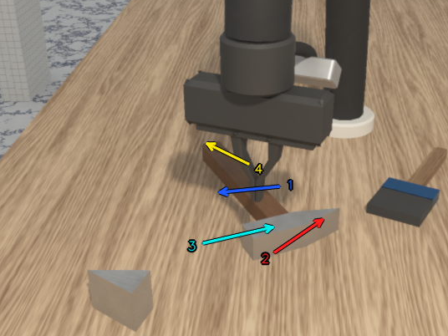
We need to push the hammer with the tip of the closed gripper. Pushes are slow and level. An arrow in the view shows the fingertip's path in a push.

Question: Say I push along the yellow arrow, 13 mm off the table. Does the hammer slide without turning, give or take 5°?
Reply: Yes.
